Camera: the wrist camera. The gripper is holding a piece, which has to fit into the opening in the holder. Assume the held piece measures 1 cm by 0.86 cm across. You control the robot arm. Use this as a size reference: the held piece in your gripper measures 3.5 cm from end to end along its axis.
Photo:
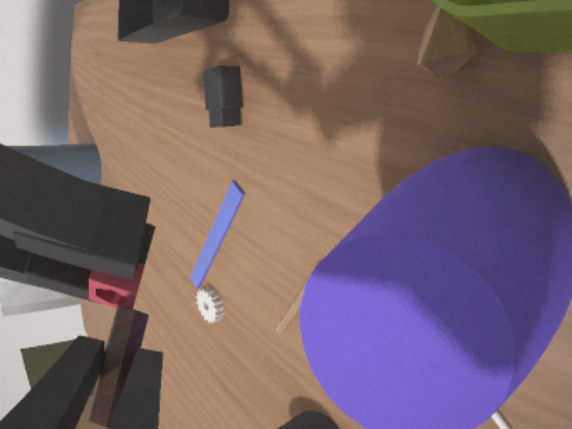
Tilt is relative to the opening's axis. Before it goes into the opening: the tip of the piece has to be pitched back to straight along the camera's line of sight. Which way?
Away from the lens
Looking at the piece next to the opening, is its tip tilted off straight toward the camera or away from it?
Its tip is tilted off toward the camera.
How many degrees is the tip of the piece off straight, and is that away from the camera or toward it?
16°, toward the camera
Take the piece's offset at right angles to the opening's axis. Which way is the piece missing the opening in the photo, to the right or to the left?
It's missing it to the right.
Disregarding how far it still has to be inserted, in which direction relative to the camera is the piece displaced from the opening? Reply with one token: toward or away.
away
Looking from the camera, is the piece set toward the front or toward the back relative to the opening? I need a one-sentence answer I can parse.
It is set toward the back.
